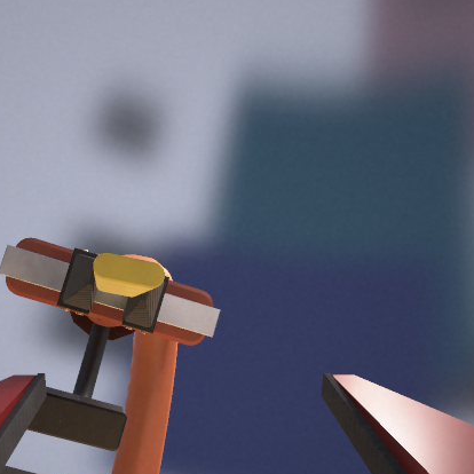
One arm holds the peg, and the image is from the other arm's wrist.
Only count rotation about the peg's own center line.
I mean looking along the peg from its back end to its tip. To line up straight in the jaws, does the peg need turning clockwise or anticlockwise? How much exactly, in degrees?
Anticlockwise, 6°
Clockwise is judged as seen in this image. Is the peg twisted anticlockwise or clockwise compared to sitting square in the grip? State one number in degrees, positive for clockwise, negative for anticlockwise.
-6
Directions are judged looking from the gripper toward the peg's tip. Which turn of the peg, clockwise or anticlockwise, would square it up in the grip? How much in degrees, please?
Anticlockwise, 6°
